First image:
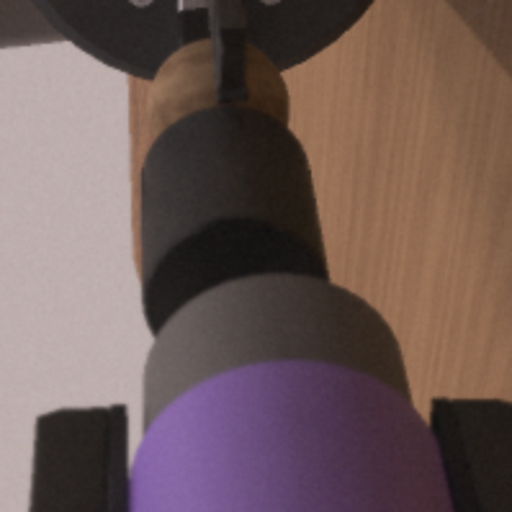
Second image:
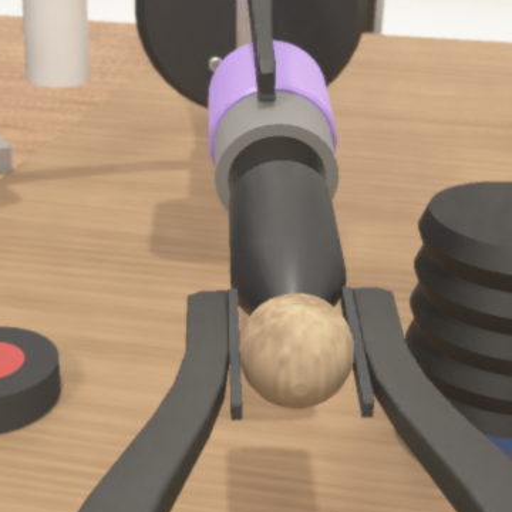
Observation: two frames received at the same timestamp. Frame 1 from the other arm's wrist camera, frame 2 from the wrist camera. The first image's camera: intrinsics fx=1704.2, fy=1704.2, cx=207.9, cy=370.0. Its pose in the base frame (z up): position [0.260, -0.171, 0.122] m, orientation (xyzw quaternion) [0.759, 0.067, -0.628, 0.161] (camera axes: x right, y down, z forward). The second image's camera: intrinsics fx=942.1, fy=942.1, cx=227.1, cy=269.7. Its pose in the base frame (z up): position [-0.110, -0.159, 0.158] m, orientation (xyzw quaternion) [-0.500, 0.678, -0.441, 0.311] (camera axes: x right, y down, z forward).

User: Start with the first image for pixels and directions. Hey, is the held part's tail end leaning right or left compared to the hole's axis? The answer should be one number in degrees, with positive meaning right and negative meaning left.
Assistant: 0
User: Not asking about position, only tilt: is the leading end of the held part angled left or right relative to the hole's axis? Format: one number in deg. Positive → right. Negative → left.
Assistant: 0
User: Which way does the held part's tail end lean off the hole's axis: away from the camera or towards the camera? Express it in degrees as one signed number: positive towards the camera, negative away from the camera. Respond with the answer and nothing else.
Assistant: 0
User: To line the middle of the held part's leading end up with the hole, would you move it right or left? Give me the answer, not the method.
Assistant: Right
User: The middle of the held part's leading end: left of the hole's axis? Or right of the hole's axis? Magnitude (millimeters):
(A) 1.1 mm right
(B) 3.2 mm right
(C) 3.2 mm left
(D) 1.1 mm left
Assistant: C
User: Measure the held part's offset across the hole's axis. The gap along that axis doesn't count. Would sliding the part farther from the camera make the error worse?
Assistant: No
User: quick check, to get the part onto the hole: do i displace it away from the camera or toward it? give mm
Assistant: away from the camera, 0.7 mm
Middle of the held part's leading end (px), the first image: [237, 301]
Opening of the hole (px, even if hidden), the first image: [273, 384]
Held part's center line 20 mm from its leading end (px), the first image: [228, 215]
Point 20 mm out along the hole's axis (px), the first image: [262, 287]
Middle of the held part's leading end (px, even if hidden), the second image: [280, 204]
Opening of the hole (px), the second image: [276, 179]
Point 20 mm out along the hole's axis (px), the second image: [282, 226]
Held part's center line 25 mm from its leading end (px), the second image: [287, 271]
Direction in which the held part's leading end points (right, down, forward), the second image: [-0.01, -0.58, 0.82]
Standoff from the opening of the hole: 16.5 mm
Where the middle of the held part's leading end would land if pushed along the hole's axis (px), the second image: [275, 167]
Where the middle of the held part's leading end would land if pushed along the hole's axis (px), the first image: [244, 383]
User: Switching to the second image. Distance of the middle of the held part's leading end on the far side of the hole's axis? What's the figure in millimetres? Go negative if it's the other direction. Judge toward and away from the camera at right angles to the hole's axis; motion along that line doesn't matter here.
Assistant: -3.3
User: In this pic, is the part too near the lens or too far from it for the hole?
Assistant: Too near
